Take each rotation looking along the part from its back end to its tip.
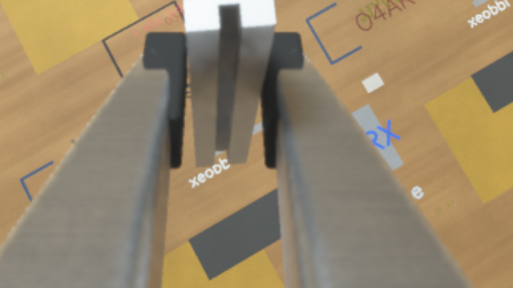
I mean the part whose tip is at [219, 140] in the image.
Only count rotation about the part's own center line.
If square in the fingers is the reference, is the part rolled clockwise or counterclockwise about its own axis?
counterclockwise

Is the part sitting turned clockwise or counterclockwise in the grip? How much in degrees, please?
counterclockwise, 4.9°

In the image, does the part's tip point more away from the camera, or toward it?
away
